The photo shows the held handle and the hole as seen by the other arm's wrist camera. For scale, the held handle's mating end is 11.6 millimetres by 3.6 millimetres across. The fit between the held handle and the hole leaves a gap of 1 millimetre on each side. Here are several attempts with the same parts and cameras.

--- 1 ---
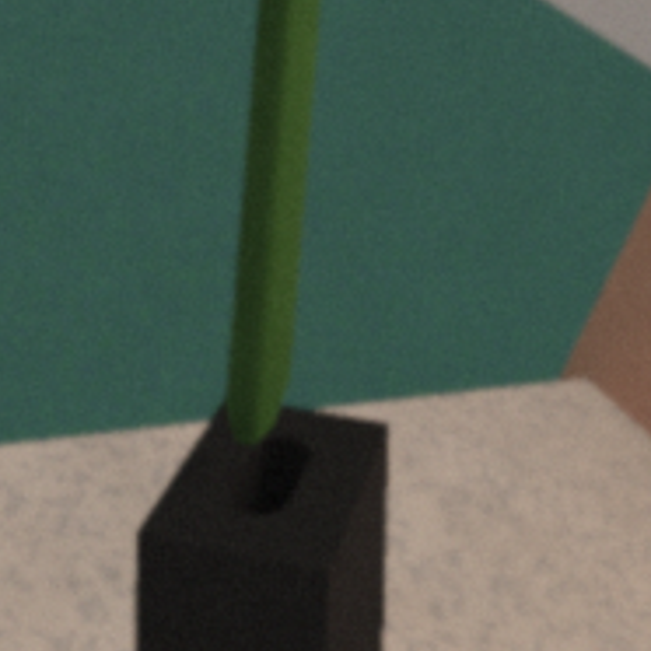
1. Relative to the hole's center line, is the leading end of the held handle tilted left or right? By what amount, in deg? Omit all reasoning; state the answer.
left, 4°

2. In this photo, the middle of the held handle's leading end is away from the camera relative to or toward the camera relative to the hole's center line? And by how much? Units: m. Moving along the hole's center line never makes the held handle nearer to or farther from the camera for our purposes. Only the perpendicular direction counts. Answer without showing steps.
away, 0.0005 m

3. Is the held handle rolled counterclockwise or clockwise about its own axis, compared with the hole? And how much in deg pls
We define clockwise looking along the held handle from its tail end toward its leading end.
clockwise, 3°

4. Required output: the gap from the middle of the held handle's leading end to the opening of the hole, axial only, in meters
0.0040 m

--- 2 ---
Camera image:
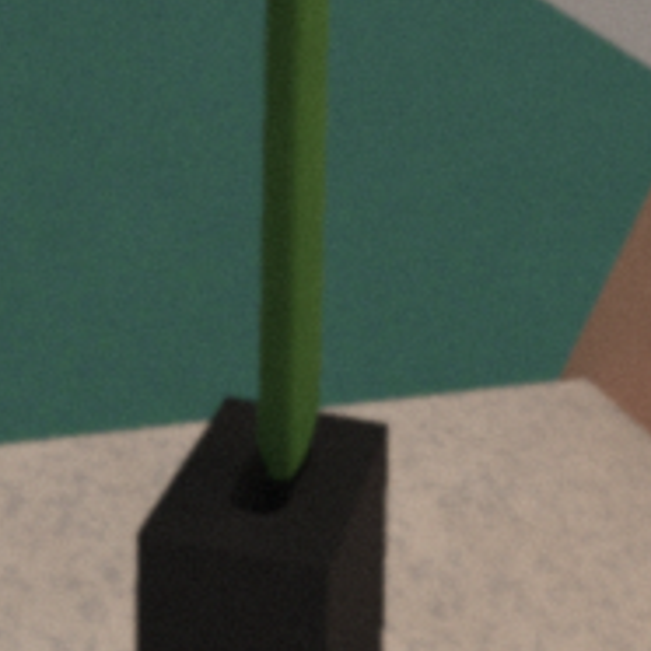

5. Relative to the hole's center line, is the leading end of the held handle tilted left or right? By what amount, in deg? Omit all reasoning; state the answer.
0°

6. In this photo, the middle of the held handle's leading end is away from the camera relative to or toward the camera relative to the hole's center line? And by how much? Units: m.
away, 0.0013 m

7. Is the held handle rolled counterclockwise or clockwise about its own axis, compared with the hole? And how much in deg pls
clockwise, 3°

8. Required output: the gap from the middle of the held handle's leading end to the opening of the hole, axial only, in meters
0.0006 m

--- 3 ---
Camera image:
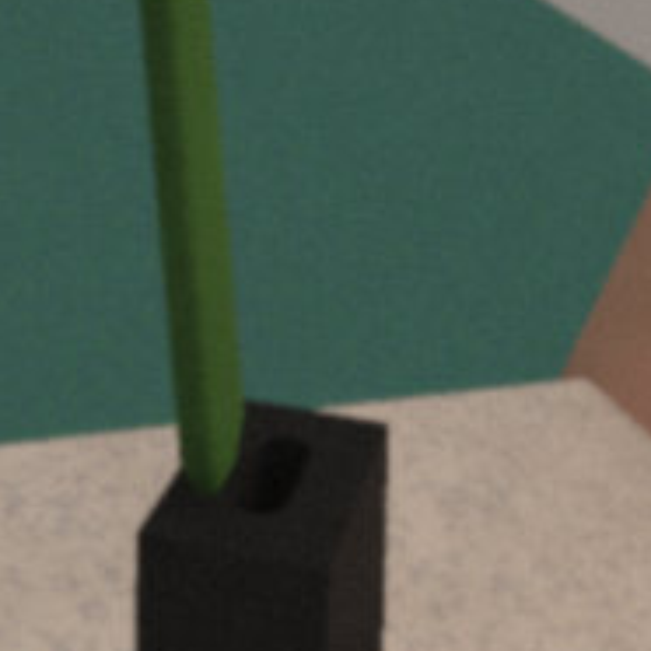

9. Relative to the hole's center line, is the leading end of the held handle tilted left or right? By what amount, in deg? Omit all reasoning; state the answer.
right, 6°

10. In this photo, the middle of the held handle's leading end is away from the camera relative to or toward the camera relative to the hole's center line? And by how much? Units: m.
toward, 0.0008 m

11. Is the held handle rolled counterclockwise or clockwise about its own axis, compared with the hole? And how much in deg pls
0°

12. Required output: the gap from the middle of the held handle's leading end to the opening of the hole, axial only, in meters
0.0004 m

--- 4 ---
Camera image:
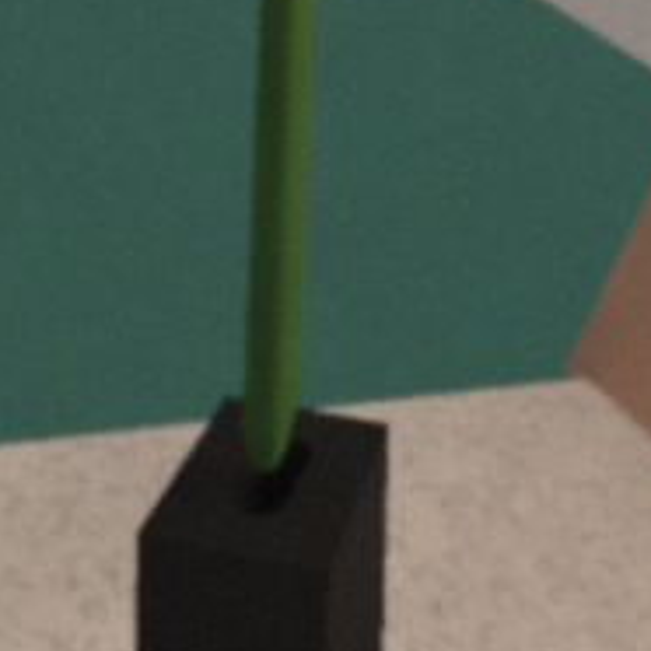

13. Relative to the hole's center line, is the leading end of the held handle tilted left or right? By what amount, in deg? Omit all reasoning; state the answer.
left, 1°

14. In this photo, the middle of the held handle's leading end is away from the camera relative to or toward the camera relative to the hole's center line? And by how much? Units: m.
toward, 0.0016 m

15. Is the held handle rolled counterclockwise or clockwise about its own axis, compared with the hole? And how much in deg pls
counterclockwise, 3°

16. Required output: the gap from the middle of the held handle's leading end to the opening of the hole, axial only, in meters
0.0026 m

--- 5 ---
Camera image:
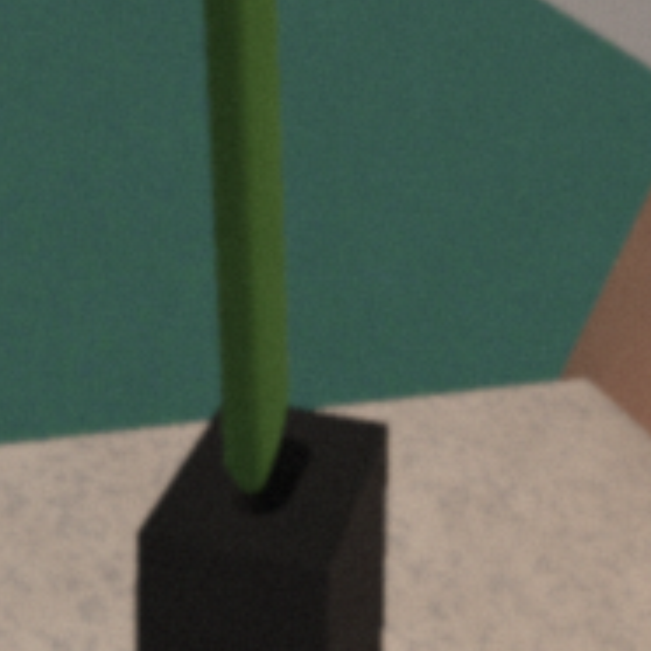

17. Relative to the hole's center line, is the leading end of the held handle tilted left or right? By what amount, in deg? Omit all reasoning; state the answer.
right, 3°

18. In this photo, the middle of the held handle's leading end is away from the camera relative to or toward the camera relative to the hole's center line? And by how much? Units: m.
toward, 0.0059 m

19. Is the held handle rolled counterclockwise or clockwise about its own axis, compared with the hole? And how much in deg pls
0°

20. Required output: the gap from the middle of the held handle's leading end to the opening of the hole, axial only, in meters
0.0043 m

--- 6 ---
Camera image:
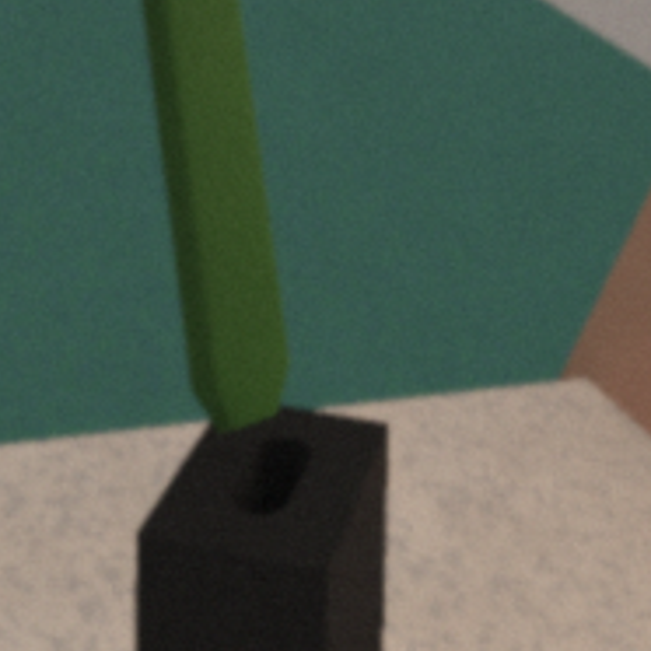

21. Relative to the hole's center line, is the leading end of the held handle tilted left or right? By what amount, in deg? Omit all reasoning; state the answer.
right, 9°

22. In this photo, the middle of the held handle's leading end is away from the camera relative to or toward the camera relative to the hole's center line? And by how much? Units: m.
toward, 0.0006 m

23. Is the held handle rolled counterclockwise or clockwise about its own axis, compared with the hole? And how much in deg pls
clockwise, 30°

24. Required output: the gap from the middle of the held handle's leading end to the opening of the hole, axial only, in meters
0.0055 m

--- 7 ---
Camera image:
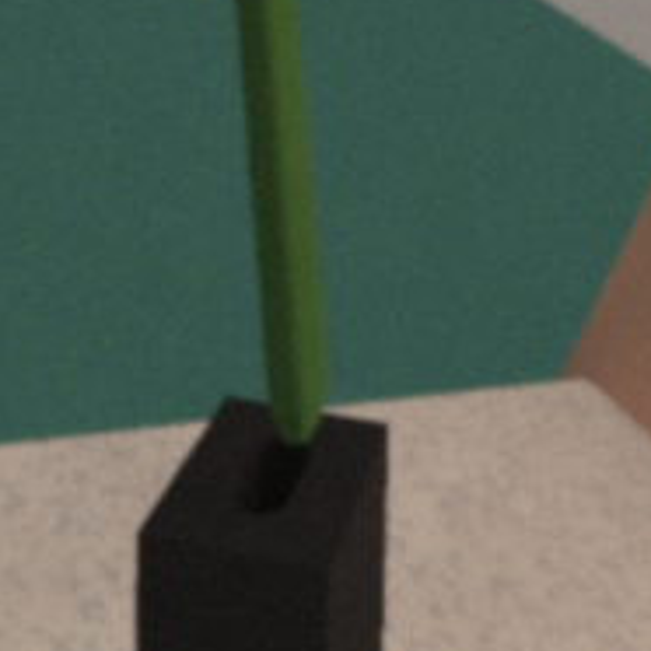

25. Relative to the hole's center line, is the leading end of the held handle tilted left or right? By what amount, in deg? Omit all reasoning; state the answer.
right, 6°

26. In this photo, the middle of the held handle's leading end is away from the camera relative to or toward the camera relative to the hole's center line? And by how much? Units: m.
toward, 0.0024 m

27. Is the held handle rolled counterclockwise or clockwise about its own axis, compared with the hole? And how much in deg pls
counterclockwise, 1°

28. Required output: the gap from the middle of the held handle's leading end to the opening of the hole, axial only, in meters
0.0058 m

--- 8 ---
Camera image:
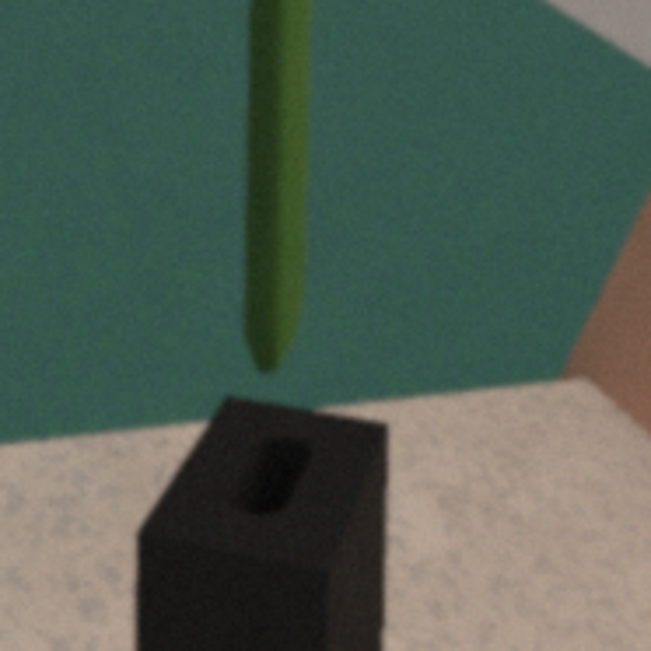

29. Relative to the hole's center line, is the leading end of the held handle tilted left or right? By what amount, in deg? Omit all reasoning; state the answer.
0°

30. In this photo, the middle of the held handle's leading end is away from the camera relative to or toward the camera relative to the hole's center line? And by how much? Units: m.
0.0000 m

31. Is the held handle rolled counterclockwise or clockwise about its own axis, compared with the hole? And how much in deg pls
0°

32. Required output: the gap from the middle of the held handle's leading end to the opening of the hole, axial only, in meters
0.0117 m
